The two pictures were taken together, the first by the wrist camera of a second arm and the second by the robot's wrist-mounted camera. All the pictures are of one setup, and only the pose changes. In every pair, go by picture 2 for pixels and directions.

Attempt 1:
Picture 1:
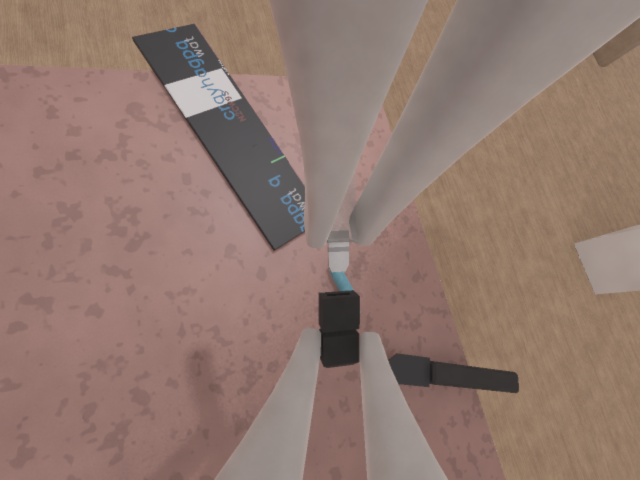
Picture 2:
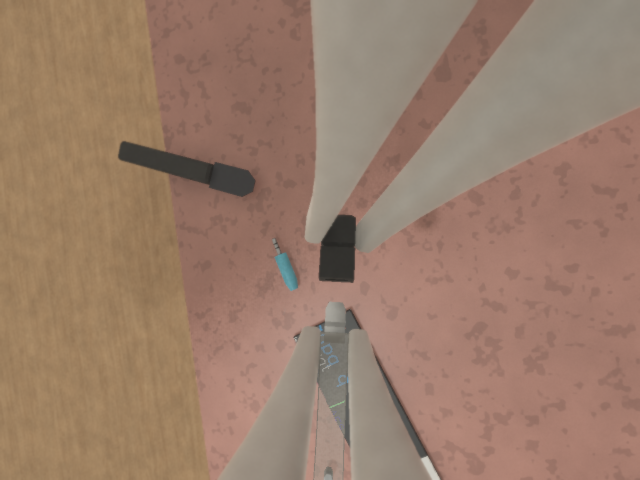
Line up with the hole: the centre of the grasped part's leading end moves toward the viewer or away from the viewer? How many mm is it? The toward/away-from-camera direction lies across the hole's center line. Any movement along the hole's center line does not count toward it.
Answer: Away, 0.4 mm
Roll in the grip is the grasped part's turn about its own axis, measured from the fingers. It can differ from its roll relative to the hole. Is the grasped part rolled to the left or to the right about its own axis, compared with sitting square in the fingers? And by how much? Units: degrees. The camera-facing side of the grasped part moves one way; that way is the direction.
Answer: 0°
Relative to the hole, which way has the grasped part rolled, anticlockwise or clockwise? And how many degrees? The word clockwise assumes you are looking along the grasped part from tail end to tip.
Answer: 0°
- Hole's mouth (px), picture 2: [336, 280]
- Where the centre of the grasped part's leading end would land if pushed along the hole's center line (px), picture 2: [337, 279]
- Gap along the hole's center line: 7.6 mm

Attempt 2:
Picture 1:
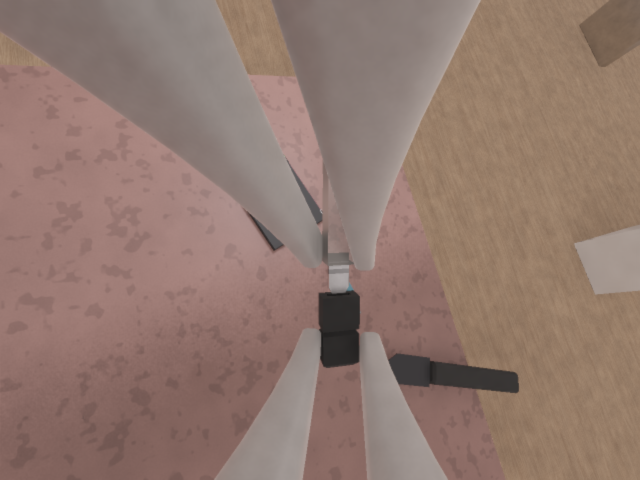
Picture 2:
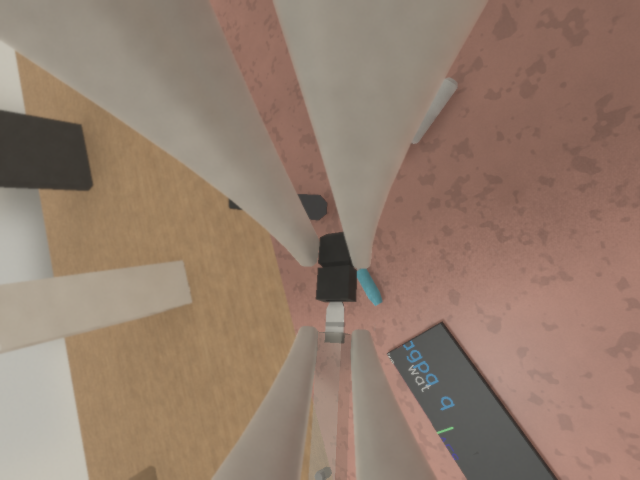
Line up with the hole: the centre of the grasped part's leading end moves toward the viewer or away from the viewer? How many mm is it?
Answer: 0.0 mm
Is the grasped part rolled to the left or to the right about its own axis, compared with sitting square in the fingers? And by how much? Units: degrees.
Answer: Left, 27°
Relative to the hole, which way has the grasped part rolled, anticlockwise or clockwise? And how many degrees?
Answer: 0°
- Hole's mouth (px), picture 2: [335, 300]
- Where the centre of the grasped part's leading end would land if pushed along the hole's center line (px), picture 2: [336, 300]
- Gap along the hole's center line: 0.5 mm
